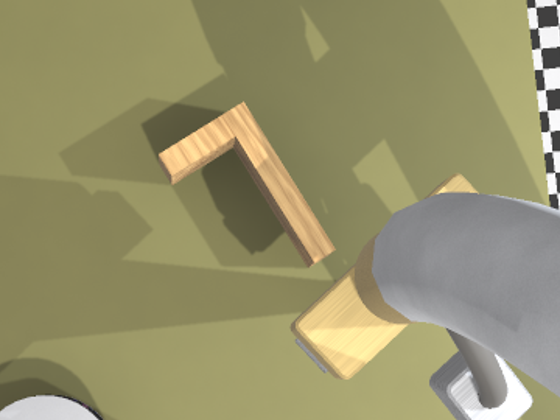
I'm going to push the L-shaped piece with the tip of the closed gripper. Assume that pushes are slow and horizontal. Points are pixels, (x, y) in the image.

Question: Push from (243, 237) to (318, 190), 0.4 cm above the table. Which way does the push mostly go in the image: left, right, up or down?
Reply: right

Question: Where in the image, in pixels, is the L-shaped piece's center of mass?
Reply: (252, 176)

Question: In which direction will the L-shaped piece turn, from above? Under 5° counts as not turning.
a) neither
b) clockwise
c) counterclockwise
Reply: c
